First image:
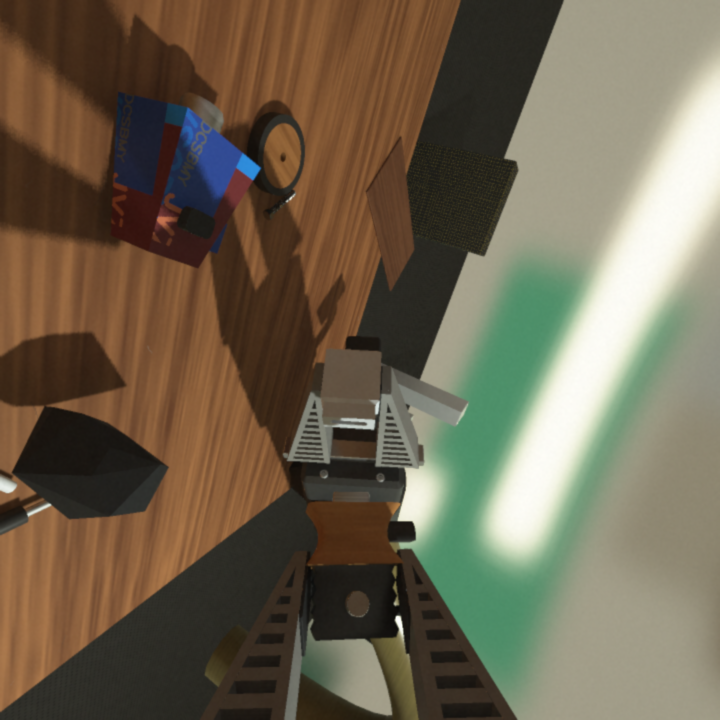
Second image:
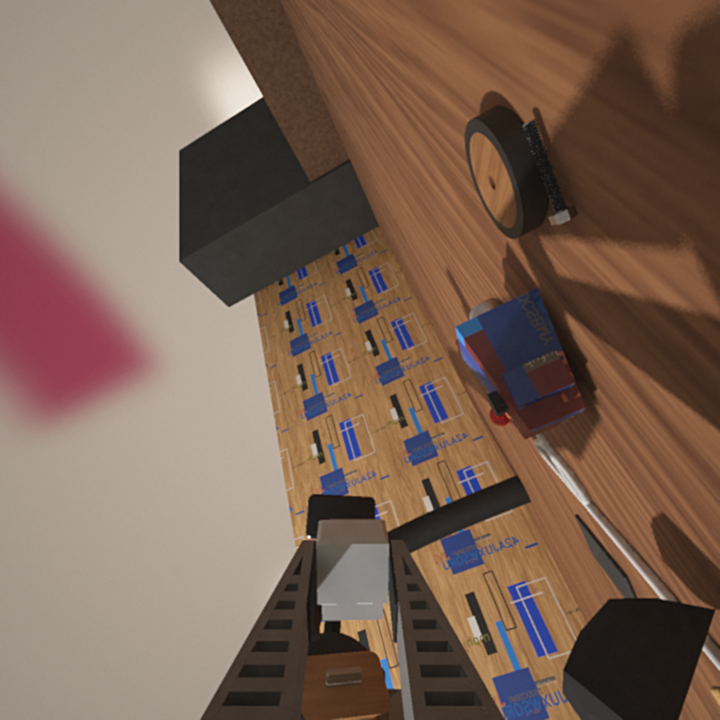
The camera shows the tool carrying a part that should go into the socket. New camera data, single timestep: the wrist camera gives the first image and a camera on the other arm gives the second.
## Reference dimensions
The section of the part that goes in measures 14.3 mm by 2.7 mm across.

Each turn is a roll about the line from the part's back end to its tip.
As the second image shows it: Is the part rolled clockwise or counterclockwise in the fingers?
Counterclockwise

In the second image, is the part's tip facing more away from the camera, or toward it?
Toward

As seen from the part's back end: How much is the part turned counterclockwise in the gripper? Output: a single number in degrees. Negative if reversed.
-9
